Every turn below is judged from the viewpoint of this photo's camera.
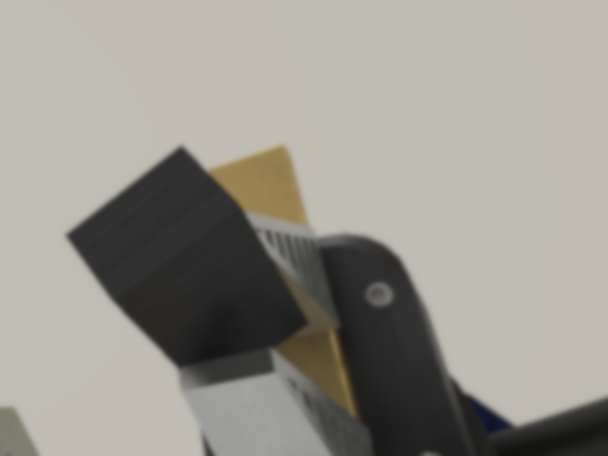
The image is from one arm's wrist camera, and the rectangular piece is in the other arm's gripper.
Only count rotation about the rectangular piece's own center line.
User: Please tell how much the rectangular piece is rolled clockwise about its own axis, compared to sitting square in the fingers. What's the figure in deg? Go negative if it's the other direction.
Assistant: -26

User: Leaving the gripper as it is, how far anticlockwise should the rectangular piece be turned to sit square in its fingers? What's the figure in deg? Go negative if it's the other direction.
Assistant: -26
